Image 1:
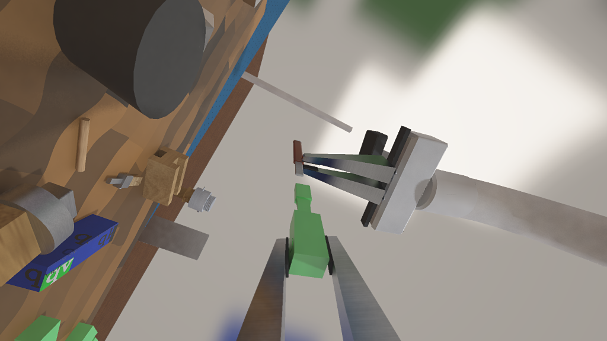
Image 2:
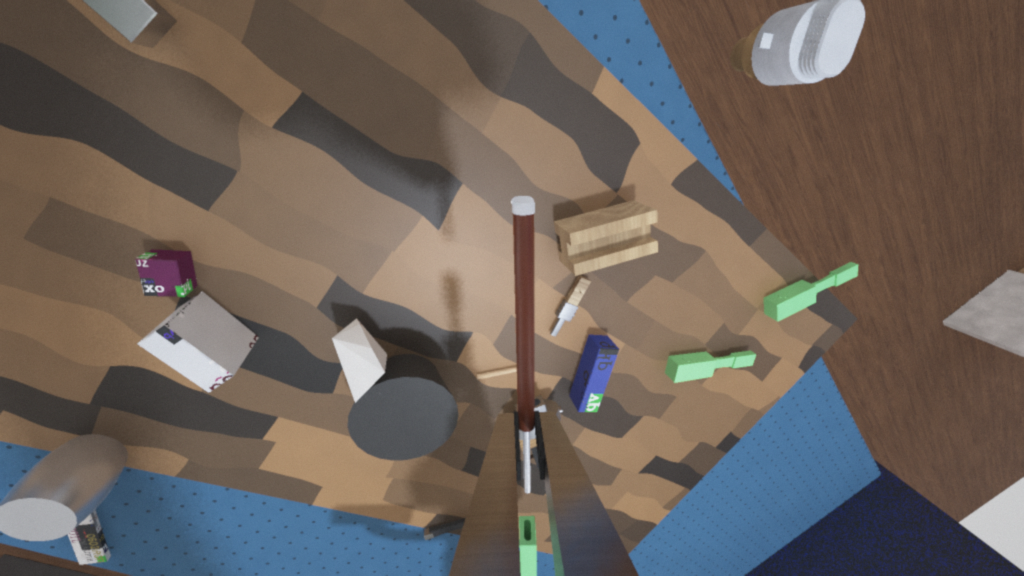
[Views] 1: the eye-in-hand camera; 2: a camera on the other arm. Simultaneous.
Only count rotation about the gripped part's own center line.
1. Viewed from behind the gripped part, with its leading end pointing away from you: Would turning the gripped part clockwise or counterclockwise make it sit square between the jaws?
Counterclockwise
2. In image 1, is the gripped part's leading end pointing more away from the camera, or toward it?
Away
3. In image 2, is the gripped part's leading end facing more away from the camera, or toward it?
Toward
